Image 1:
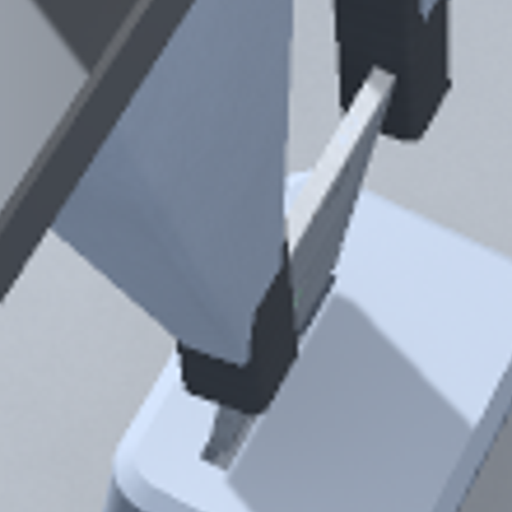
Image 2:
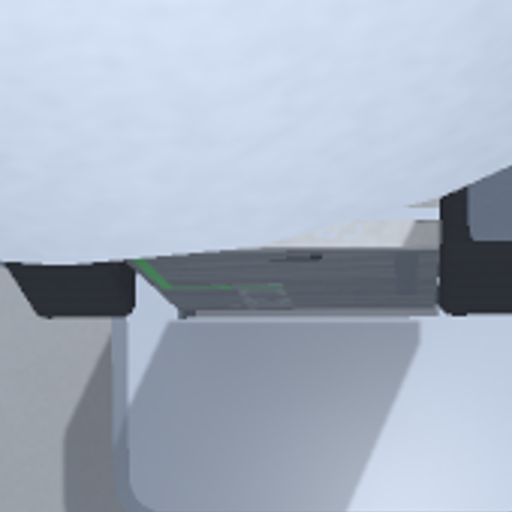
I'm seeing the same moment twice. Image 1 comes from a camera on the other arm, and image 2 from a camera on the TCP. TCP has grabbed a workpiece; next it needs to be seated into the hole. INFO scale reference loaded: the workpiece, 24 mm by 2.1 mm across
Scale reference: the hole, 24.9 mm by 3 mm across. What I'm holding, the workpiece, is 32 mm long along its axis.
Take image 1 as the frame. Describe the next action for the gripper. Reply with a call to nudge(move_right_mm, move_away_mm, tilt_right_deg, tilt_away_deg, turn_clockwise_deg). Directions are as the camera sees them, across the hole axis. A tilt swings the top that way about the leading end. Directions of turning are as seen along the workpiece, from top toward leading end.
nudge(0.0, 0.0, 0, 0, 0)
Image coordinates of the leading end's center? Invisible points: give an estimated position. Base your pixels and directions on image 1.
(272, 354)
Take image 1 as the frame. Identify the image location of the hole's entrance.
(269, 365)
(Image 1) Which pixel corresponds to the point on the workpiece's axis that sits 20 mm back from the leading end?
(305, 243)
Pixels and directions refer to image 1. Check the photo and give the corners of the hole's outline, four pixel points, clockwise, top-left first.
(310, 264), (337, 277), (226, 472), (198, 458)
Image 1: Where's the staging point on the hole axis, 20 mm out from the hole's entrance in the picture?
(302, 256)
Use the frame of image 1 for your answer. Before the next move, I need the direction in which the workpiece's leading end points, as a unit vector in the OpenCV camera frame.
[-0.04, 0.50, 0.87]
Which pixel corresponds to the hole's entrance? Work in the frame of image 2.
(307, 301)
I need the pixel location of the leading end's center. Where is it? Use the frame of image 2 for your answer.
(305, 298)
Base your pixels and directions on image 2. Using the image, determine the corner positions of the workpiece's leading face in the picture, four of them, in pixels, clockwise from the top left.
(178, 287), (434, 285), (434, 308), (178, 310)
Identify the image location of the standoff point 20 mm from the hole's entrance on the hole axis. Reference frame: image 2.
(292, 267)
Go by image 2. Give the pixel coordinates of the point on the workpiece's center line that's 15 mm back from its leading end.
(293, 272)
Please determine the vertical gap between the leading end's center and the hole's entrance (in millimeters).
2.3 mm
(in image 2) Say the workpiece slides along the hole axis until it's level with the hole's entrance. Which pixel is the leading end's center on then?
(307, 301)
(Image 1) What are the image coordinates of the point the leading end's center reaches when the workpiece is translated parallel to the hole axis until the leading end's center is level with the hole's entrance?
(269, 366)
